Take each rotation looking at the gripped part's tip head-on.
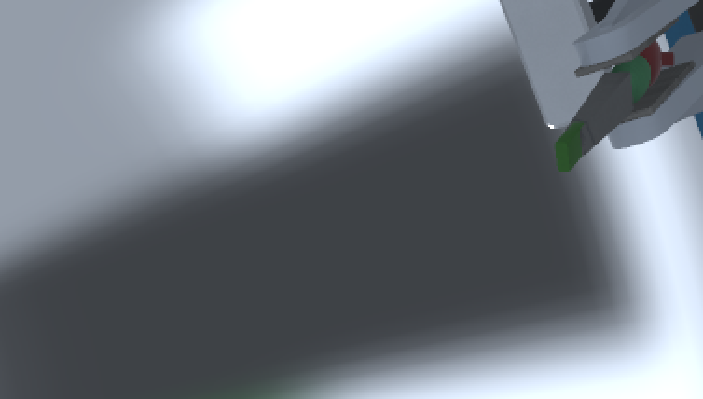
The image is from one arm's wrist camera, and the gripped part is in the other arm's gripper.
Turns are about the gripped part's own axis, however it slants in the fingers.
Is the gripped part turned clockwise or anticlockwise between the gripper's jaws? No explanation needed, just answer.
clockwise
